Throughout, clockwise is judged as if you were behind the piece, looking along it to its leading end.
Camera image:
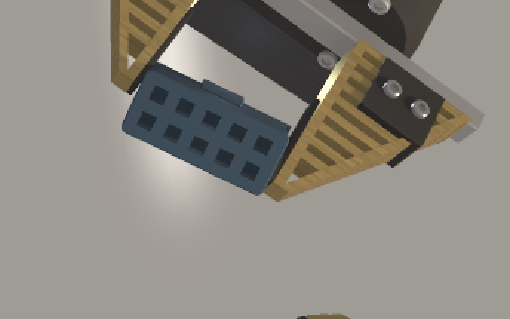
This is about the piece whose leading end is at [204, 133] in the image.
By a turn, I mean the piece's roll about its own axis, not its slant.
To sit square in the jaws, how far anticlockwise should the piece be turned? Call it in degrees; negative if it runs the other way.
+10
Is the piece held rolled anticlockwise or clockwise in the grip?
clockwise
